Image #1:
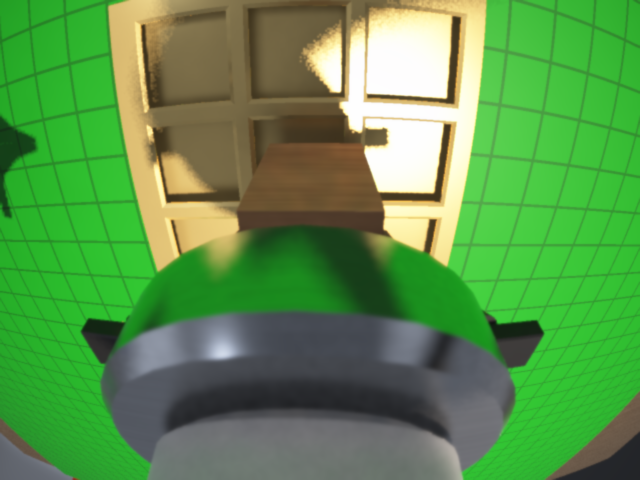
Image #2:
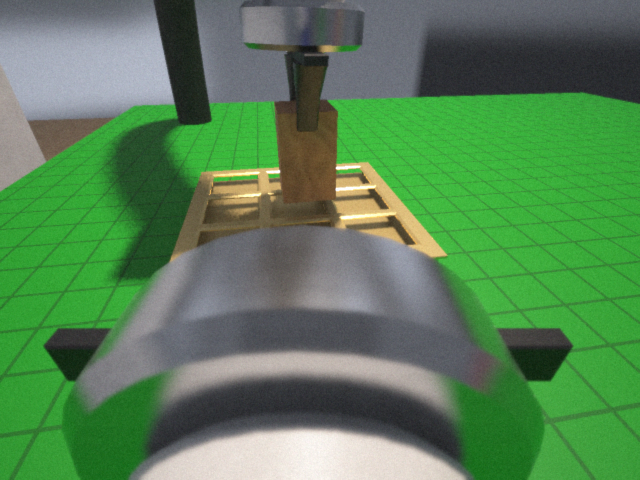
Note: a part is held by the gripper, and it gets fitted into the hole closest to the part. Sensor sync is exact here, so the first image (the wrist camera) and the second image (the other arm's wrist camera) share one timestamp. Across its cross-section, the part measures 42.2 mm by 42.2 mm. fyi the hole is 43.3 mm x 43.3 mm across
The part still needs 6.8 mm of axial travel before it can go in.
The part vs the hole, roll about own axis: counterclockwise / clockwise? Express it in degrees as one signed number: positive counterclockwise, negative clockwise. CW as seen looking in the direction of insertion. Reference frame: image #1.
0
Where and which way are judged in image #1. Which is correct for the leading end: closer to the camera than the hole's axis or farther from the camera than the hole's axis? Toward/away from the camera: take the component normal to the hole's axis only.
farther
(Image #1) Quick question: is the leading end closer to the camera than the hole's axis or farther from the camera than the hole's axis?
farther
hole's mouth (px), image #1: (299, 162)
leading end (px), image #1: (315, 185)
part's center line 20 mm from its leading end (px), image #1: (314, 203)
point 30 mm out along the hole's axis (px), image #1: (295, 186)
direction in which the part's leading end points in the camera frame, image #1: [0.01, -0.53, 0.85]
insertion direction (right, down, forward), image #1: [0.00, -0.53, 0.85]
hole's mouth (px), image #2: (297, 202)
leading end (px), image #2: (306, 190)
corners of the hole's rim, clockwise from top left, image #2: (270, 193), (318, 190), (327, 212), (272, 217)
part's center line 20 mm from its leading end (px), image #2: (305, 168)
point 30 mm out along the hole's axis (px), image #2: (295, 168)
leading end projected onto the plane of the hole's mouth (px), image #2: (306, 197)
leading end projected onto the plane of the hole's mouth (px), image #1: (316, 179)
